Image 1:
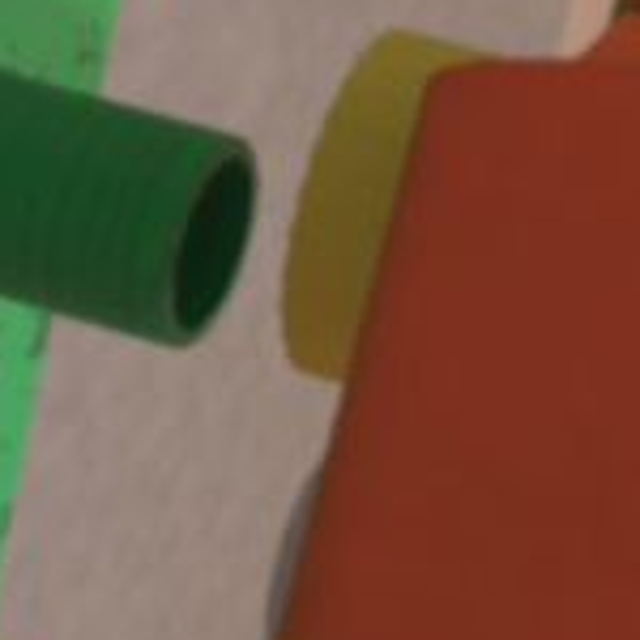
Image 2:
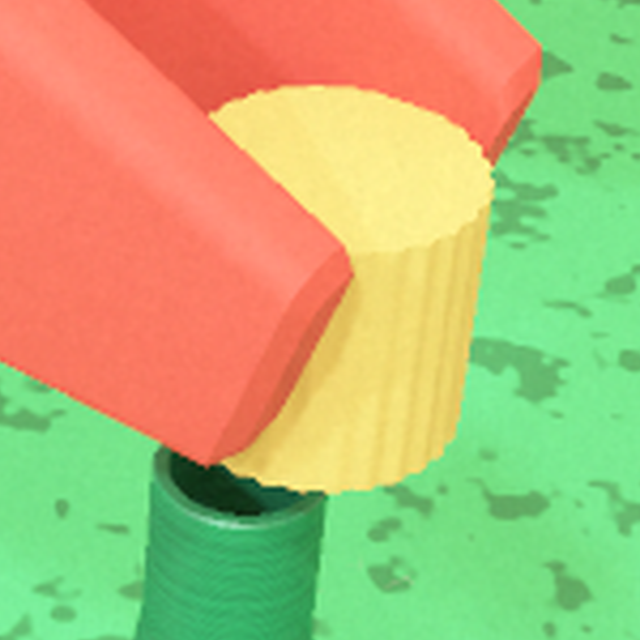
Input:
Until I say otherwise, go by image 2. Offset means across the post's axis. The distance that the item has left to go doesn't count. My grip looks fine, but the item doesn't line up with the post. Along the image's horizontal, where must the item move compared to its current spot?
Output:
To the left of it.
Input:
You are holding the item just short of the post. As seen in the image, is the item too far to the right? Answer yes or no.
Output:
Yes
